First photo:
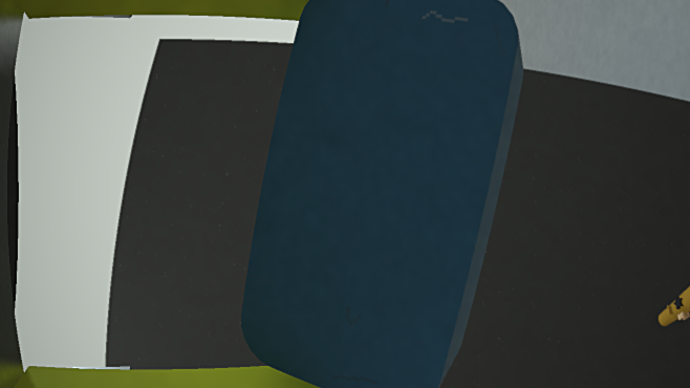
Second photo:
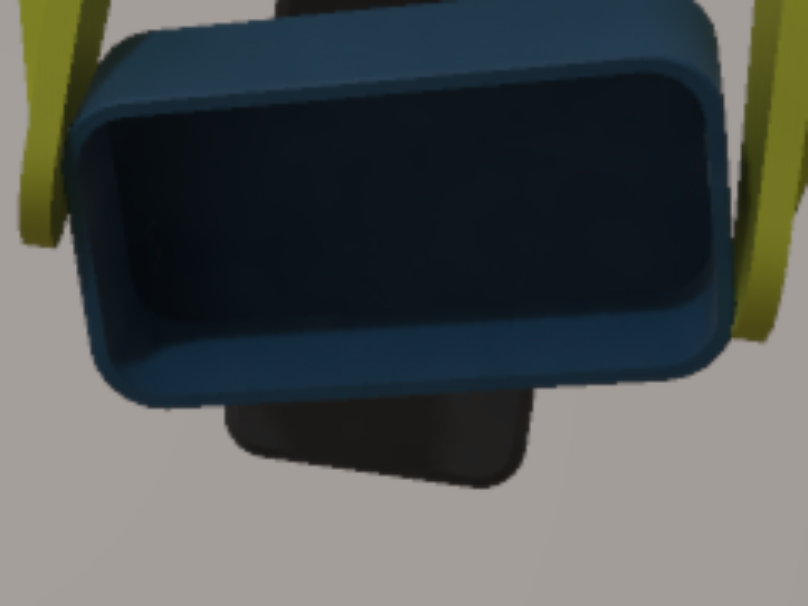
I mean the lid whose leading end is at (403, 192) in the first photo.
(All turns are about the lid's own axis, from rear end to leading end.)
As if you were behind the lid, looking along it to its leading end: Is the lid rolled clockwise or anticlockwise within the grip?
Clockwise
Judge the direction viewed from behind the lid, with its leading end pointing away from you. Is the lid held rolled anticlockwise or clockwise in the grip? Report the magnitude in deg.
13° clockwise
